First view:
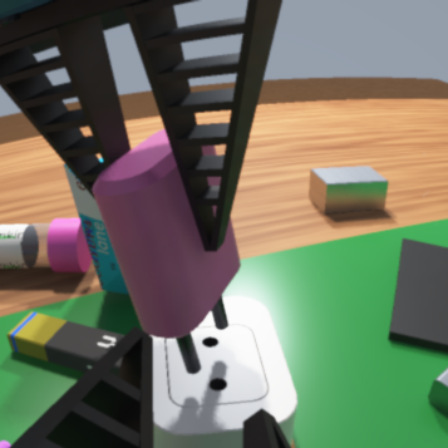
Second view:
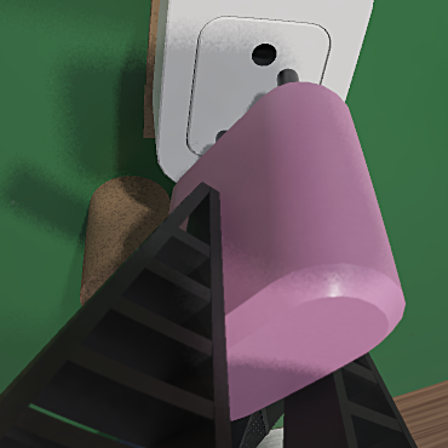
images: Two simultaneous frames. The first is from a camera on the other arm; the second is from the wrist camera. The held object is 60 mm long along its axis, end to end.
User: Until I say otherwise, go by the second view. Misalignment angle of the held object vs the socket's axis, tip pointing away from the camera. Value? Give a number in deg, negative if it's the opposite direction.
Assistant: 6
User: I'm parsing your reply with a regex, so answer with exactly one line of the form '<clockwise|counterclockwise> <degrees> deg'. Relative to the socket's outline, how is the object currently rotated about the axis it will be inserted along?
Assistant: clockwise 32 deg
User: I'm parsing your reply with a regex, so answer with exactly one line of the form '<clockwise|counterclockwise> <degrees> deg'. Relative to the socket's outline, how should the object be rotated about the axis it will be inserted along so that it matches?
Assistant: counterclockwise 32 deg
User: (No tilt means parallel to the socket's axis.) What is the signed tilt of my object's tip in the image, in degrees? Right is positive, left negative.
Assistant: 9°
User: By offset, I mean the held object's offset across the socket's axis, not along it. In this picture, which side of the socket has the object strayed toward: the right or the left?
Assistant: It has strayed toward the left.
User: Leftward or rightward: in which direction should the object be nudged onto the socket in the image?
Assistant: Rightward
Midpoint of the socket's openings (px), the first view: (214, 362)
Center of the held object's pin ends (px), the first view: (208, 347)
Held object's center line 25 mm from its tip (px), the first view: (188, 275)
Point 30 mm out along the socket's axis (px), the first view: (212, 275)
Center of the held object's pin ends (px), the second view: (255, 108)
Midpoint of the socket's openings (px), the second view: (256, 94)
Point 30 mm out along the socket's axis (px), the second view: (292, 185)
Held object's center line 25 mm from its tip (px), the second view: (258, 184)
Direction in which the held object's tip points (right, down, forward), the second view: [-0.01, -0.63, 0.78]
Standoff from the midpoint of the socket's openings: 6 mm
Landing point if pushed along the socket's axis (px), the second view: (250, 93)
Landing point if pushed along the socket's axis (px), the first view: (209, 362)
